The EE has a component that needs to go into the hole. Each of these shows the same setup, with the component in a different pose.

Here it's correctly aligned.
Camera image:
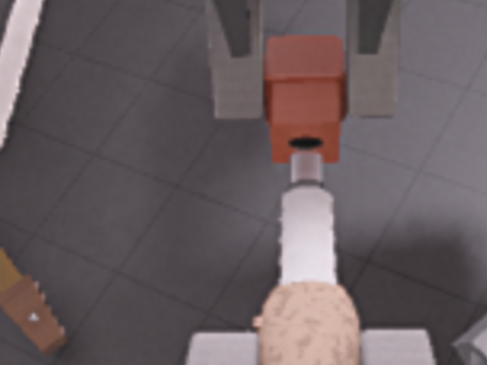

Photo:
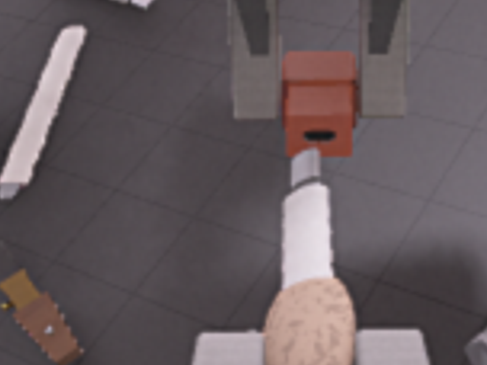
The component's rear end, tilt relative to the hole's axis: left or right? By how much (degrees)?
Right, 1°
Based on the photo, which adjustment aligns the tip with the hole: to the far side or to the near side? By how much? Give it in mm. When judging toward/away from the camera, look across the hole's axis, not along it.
Far side, 1.9 mm
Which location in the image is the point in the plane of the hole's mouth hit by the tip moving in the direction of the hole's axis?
(305, 126)
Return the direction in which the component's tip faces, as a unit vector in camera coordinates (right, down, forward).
[0.00, -0.73, 0.69]

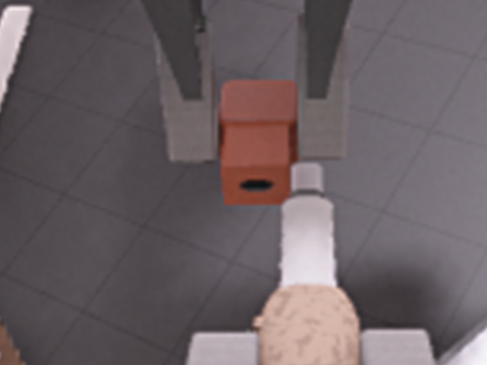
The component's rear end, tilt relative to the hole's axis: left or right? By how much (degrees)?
0°
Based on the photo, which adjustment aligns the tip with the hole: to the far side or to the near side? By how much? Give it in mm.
Far side, 4.3 mm
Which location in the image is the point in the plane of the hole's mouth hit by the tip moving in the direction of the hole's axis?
(306, 166)
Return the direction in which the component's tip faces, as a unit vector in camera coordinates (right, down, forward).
[0.00, -0.69, 0.72]

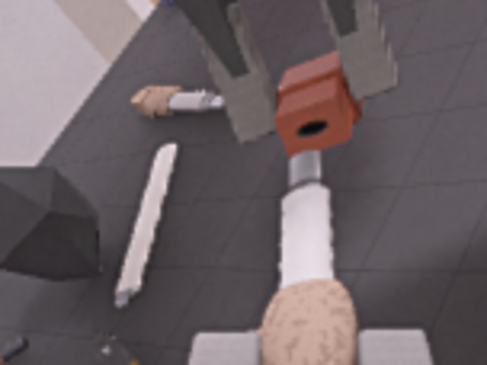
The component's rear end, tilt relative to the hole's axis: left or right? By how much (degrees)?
Right, 10°
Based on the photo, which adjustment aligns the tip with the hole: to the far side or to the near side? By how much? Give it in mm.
Near side, 1.1 mm
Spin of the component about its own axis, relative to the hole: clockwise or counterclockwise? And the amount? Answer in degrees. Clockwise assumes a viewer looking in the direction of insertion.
0°
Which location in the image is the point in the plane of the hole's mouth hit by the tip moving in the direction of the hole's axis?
(310, 134)
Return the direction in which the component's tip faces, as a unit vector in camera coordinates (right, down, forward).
[0.00, -0.73, 0.69]

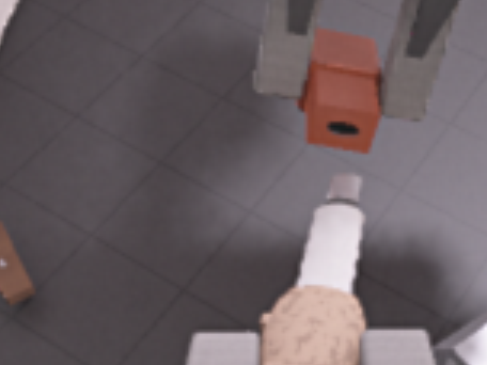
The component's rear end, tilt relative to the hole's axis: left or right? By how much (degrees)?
Left, 9°
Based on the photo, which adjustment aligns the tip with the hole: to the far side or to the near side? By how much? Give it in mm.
Near side, 3.3 mm
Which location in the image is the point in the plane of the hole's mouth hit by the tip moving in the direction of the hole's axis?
(343, 144)
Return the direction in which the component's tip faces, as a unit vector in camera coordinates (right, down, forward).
[0.16, -0.65, 0.74]

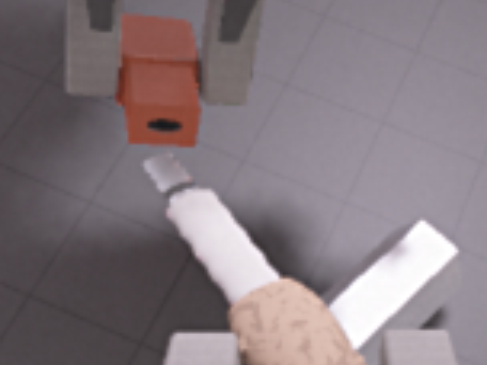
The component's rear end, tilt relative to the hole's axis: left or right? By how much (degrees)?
Right, 21°
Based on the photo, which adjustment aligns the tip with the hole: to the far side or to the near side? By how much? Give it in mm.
Far side, 2.7 mm
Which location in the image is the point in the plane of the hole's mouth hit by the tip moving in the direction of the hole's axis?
(150, 114)
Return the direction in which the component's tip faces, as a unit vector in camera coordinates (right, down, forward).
[-0.53, -0.68, 0.50]

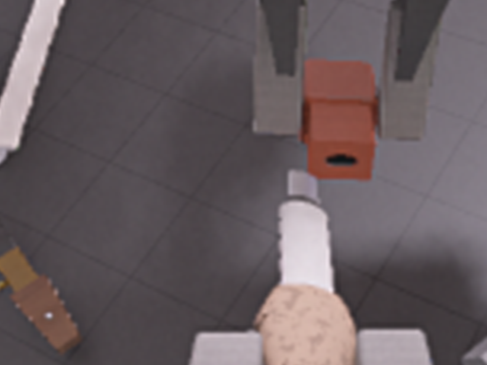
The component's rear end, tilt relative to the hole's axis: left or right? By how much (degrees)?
Right, 1°
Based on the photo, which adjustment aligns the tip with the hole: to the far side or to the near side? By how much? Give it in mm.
Far side, 3.5 mm
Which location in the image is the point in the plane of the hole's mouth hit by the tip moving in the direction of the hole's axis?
(301, 147)
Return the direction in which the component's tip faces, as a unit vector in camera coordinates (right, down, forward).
[-0.02, -0.66, 0.75]

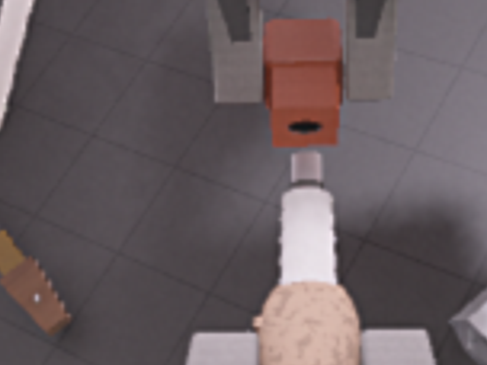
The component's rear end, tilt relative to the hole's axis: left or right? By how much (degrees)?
Left, 1°
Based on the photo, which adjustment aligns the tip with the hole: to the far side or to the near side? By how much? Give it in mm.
0.0 mm
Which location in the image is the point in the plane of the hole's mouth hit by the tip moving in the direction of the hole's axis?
(305, 127)
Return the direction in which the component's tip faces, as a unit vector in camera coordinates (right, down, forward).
[0.00, -0.73, 0.69]
